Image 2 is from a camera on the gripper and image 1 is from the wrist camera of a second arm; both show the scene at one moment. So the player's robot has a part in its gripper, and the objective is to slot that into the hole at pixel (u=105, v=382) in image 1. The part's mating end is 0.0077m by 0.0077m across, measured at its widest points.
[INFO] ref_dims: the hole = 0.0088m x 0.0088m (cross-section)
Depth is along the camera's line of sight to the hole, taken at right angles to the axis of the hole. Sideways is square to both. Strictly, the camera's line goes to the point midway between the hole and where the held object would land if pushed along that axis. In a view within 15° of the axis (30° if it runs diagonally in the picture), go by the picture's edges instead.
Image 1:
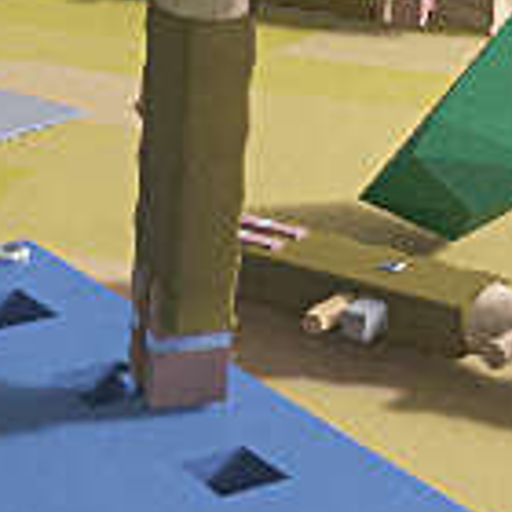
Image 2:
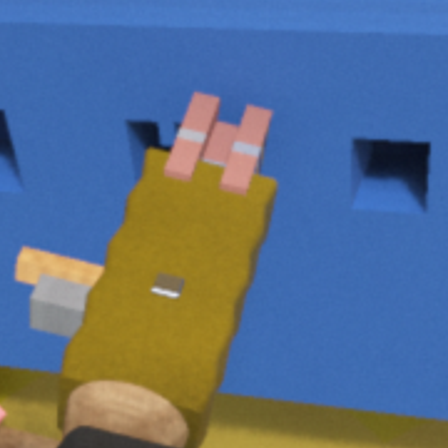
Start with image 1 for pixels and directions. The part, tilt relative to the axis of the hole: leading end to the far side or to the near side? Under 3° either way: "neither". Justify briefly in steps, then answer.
If it were straight, the part would be seen about 66° from end-on
It's seen about 62° from end-on
Its rear end leans 66 - 62 = 4° to the near side, so its leading end points to the far side
Answer: Far side
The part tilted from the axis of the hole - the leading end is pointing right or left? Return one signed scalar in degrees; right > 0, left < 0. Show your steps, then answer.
Leading end at (175, 388)
30 mm back along its center line: (195, 104)
If it were straight, that would be at (180, 97)
The difference has a component of 14.5 px right
At about 10.71 px/mm, that's 14.5 / 10.71 = 1.4 mm
Its rear end leans asin(1.4 / 30) = 3° that way, so its leading end points left
Answer: -3
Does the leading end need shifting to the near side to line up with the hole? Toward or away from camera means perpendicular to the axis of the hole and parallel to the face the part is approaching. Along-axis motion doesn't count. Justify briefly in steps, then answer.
Image 1: leading end at (175, 388), hole at (105, 382)
Image 2: leading end at (228, 136), hole at (171, 162)
Let g be the gap along the axis, d the offset away from image 1's camera, and s the offset to the right in image 1
s ≈ 7.1 mm
In image 1 it looks -0.5 mm out along the axis: 0.91 g + 0.41 d - 0.01 s = -0.5
In image 2 it looks 3.8 mm across the axis (right is positive): -1.0 d = 3.8
Solving: g = 1.2 mm, d = -3.8 mm
Answer: No
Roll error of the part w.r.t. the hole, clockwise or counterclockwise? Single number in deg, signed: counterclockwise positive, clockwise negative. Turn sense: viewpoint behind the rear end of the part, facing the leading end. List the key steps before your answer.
Across its leading end, its midline runs from (138, 391) to (212, 384)
Matched to the hole, that would run from (142, 396) to (208, 380)
So it's rolled about 14° clockwise
Answer: -14
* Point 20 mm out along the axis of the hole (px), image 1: (105, 196)
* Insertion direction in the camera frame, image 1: [0.01, 0.94, 0.35]
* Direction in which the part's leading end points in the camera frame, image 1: [-0.03, 0.91, 0.41]
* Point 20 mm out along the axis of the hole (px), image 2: (107, 287)
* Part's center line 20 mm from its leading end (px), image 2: (182, 266)
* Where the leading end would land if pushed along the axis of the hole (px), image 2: (231, 129)
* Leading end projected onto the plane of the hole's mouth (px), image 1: (175, 399)
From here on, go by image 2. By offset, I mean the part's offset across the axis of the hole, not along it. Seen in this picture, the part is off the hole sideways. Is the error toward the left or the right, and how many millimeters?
Toward the right, 3.9 mm
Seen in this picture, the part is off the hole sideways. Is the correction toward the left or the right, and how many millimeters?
Toward the left, 3.9 mm
